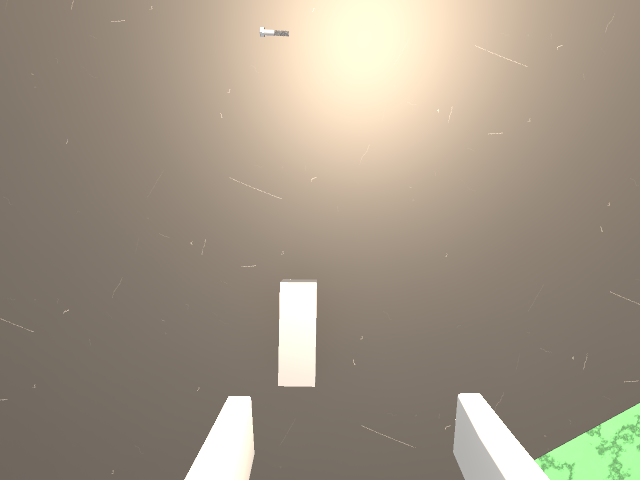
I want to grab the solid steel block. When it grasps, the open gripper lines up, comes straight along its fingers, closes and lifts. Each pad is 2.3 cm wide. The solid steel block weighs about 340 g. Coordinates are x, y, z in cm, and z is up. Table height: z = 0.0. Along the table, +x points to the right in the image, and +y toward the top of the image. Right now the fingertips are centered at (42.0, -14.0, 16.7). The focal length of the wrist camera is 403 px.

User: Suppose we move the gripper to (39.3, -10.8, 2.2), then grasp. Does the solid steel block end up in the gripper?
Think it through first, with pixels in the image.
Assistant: Open fingertips: (249, 284) and (344, 283)
Their height above the table: 2.2 cm
Way in: clear.
The fingers overlap it by 0.6 cm from their tips.
Width at the pads: 2.4 cm
Once gripped, the pads press on it head-on.
Weight: about 340 g
Center of mass: (298, 330)
The pads can hold that.
Answer: Yes

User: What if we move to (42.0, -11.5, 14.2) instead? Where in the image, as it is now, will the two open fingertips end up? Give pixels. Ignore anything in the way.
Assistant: (263, 332) and (433, 330)

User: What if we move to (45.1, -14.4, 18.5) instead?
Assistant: (353, 472) and (590, 470)

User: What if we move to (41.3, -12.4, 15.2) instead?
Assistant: (240, 363) and (421, 361)

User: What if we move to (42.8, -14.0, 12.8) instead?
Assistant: (286, 384) and (442, 383)

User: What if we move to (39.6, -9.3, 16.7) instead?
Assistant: (177, 281) and (379, 279)

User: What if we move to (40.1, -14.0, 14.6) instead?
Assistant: (212, 401) and (386, 399)

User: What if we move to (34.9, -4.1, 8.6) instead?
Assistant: (144, 167) and (267, 165)
